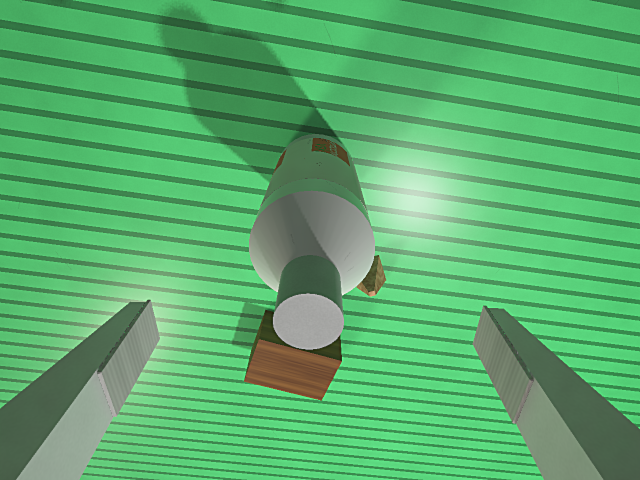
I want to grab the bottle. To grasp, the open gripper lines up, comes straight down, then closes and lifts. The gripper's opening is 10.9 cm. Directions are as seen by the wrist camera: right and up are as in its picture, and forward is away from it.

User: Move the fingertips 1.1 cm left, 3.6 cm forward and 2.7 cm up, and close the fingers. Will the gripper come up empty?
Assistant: Yes

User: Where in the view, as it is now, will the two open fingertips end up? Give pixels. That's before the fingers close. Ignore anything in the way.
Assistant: (166, 239) and (416, 244)

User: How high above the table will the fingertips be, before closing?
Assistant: 16.6 cm
